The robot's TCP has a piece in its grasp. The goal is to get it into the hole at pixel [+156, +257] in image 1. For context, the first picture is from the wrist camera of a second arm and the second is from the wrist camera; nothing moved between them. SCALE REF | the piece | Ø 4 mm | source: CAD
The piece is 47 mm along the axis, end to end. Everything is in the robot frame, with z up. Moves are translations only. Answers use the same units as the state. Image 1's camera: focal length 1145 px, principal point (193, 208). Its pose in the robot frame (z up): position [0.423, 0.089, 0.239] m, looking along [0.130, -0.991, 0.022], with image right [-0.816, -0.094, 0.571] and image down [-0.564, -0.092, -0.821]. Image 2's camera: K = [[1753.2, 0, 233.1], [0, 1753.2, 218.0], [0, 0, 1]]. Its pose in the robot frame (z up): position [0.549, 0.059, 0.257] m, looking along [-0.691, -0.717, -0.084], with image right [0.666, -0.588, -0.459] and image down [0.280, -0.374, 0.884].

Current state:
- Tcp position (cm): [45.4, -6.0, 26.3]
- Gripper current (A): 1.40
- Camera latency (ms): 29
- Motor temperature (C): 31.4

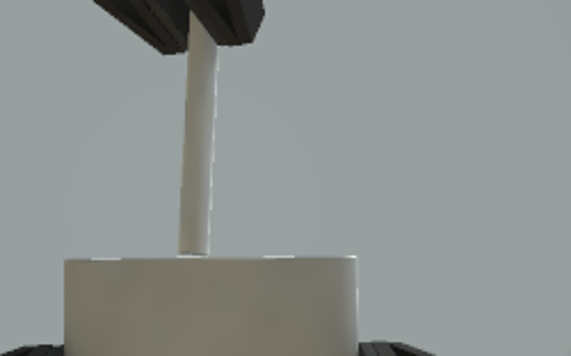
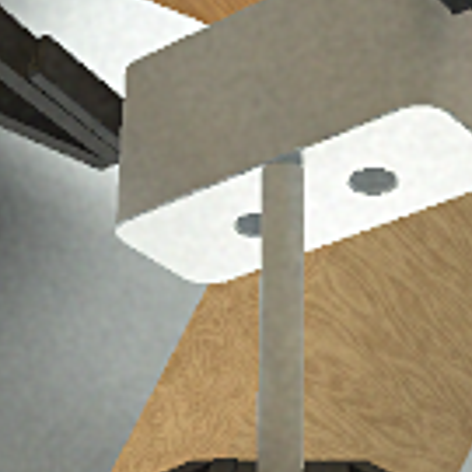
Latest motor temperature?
31.4 C

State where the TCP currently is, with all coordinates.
[45.4, -6.0, 26.3]
